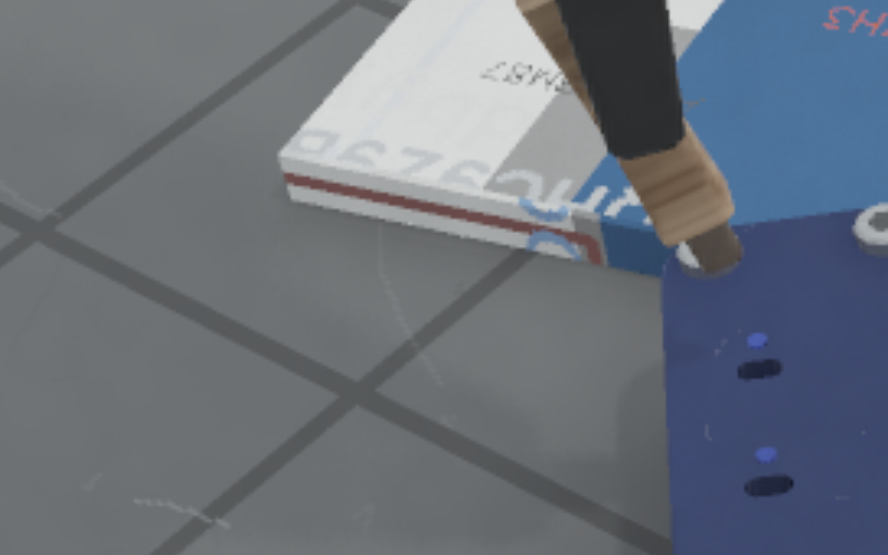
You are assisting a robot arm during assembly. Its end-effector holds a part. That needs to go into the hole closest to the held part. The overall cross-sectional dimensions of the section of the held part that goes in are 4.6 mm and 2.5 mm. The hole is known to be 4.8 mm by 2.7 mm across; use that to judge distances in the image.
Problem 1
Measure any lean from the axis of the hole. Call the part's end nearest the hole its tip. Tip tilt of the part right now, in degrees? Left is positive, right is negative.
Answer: -16.0°
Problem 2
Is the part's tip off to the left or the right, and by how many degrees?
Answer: The right, 16.0°
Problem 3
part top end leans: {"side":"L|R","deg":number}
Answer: {"side":"L","deg":16.0}
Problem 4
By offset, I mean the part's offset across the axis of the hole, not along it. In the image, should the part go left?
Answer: No
